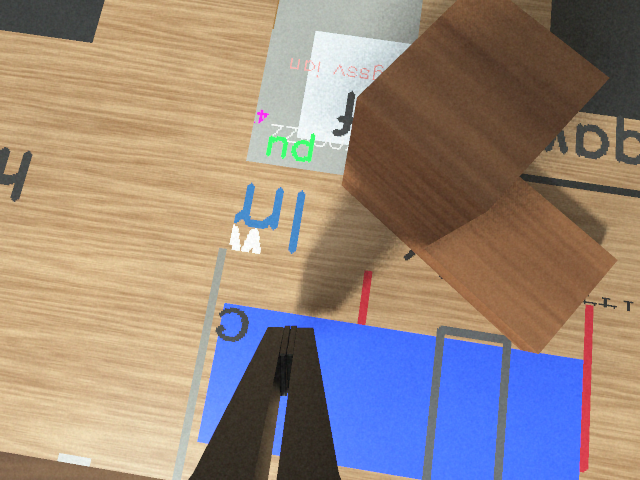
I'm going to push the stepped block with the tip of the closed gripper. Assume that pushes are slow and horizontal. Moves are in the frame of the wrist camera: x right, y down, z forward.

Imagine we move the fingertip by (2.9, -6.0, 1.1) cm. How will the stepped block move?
It slides, and turns clockwise by about 15° (seen from above).

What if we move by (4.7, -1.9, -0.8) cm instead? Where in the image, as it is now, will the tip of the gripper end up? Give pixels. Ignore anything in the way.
(433, 292)

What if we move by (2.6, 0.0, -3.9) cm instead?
(385, 386)

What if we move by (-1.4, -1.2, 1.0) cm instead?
(256, 303)
